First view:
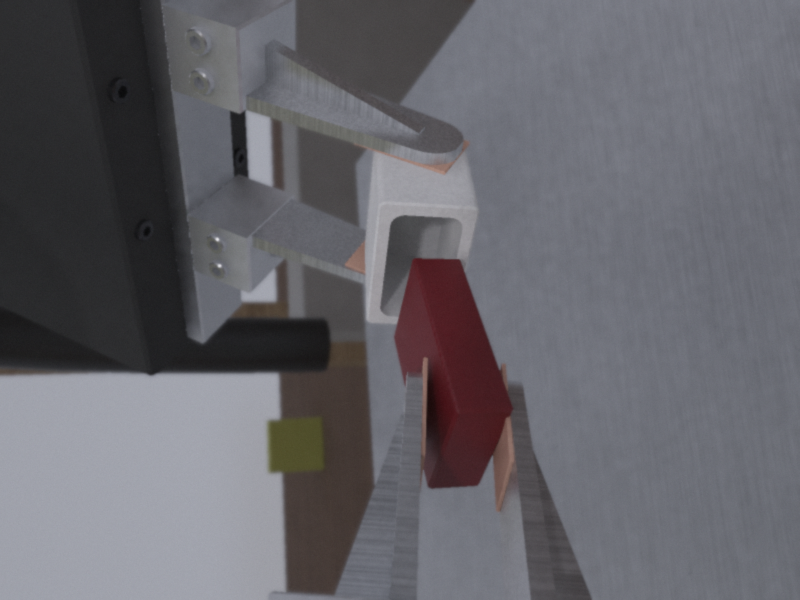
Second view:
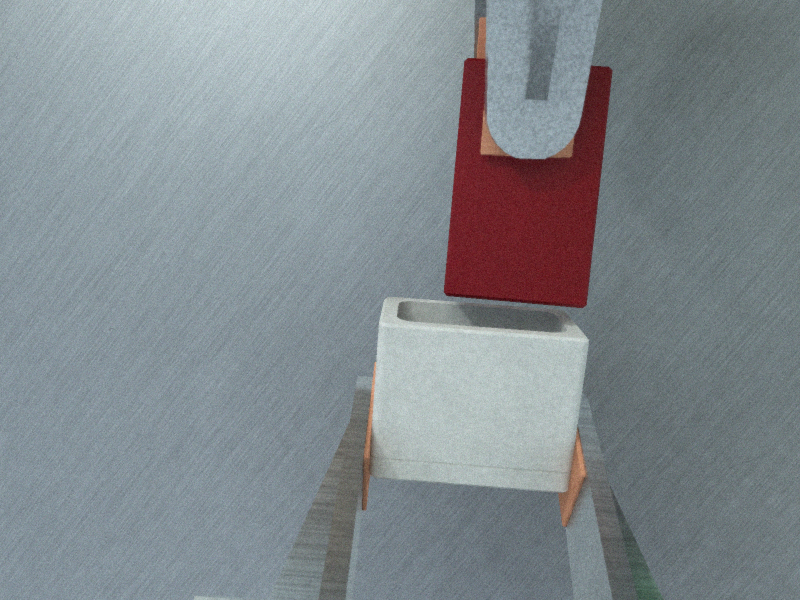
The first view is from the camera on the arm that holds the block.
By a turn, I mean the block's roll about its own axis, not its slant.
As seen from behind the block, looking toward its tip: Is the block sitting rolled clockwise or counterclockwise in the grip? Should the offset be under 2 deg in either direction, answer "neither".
clockwise
